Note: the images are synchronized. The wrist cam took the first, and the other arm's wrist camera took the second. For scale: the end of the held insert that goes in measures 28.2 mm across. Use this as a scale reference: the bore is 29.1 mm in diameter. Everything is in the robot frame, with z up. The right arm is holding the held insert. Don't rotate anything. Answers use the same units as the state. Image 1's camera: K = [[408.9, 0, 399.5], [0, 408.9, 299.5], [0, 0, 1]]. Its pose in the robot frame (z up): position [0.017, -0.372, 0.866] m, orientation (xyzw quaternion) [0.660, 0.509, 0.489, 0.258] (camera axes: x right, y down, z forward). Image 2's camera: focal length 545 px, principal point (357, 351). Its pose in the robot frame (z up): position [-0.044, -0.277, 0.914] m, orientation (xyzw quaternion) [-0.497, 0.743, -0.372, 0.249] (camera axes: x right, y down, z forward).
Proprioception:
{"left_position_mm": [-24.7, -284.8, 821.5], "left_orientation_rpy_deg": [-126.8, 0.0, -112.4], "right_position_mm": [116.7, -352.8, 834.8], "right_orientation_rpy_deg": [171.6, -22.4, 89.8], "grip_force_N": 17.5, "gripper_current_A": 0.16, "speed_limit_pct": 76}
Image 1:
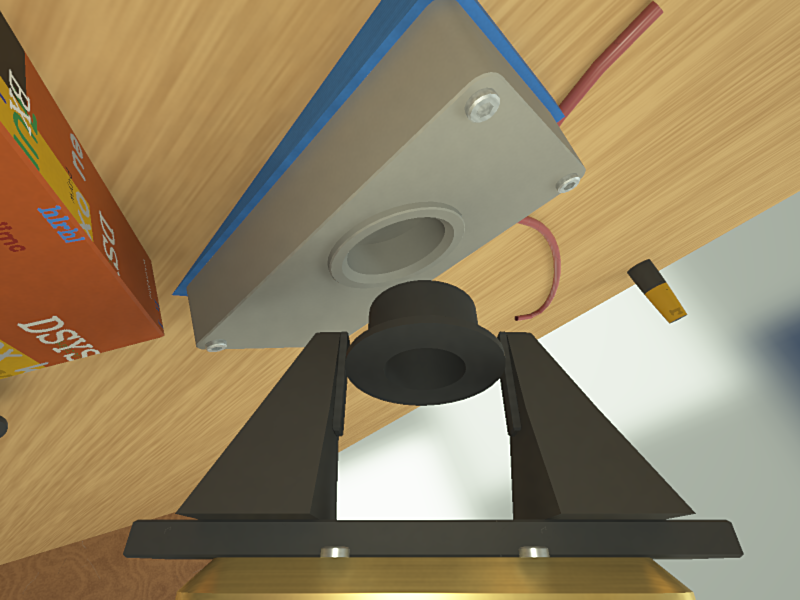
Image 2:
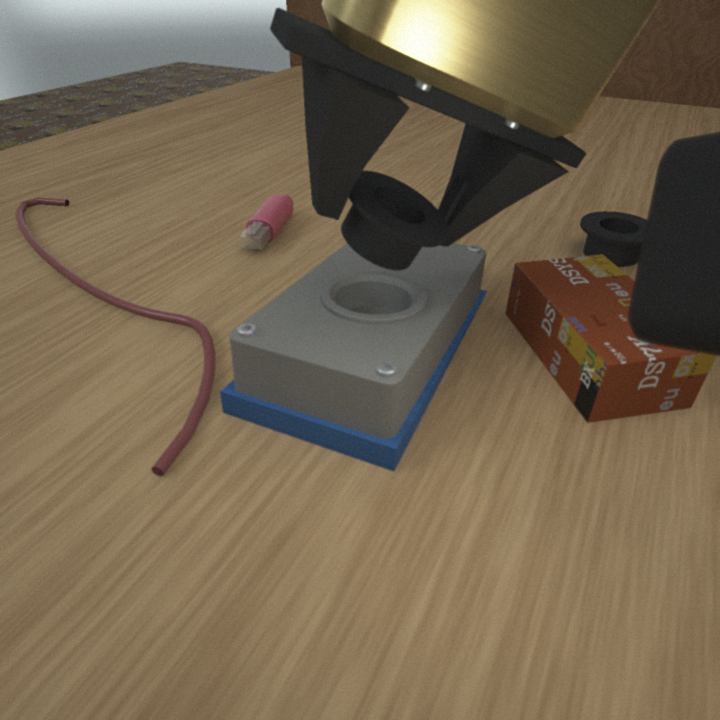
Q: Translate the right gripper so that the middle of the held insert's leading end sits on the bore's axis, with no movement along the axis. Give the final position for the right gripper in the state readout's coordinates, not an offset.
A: [116.6, -352.5, 834.8]
